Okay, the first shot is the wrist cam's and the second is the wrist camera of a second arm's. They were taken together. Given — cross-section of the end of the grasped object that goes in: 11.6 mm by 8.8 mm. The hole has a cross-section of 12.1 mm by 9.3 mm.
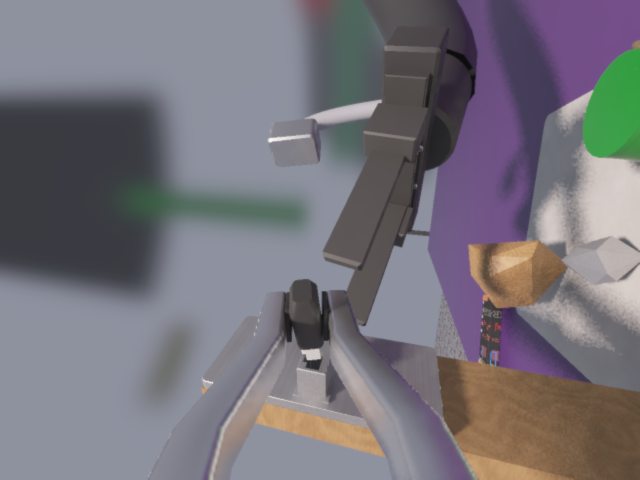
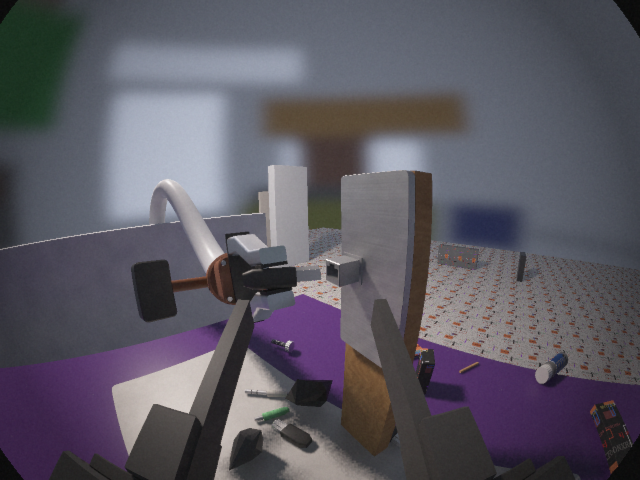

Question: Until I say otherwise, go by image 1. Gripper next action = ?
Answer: Tilt the grasped object's back end 5° to the right and 18° further from the camera, pivoting on its tip. Roll it 17° clockwise, as seen from its back end. Shift the grasped object 0.7 mm to the right and 1.4 mm further from the camera. Then guide it straight in.
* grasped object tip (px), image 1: (313, 348)
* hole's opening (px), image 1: (315, 359)
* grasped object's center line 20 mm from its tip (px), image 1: (309, 326)
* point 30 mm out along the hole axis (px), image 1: (314, 312)
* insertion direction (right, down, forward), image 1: [0.01, 0.91, 0.41]
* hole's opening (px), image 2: (332, 272)
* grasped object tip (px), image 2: (318, 274)
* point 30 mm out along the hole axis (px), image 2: (289, 282)
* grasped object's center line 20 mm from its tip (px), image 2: (286, 276)
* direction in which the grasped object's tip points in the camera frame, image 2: [0.97, -0.05, 0.22]
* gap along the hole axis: 9.0 mm
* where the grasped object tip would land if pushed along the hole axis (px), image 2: (330, 271)
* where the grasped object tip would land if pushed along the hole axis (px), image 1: (313, 362)

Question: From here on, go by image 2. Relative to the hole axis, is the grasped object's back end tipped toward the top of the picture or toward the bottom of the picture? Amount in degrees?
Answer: 7° up

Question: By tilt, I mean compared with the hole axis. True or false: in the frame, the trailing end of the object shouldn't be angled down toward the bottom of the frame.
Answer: False

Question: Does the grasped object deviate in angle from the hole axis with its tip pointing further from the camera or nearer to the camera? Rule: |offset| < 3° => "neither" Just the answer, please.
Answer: nearer
